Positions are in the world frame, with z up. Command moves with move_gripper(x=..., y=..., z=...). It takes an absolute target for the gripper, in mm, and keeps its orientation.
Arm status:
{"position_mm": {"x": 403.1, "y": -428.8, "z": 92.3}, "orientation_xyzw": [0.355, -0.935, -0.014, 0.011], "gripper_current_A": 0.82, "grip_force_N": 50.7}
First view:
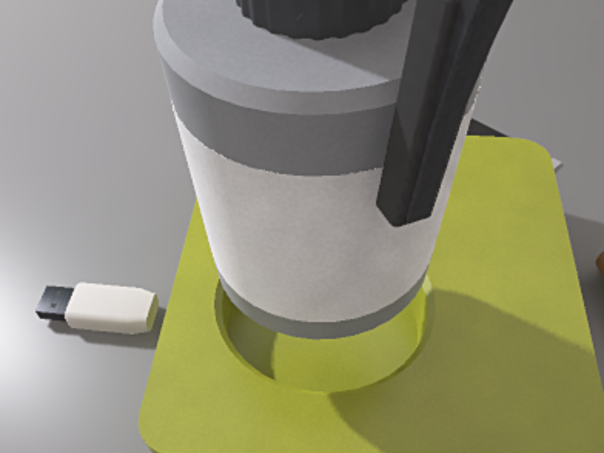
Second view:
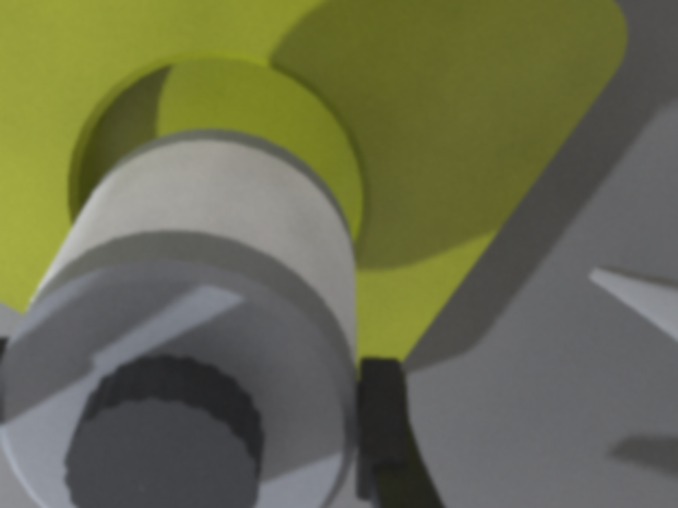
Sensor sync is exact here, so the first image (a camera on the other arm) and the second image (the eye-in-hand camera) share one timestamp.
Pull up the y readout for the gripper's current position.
-428.8
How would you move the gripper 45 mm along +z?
move_gripper(x=403.1, y=-428.8, z=137.3)
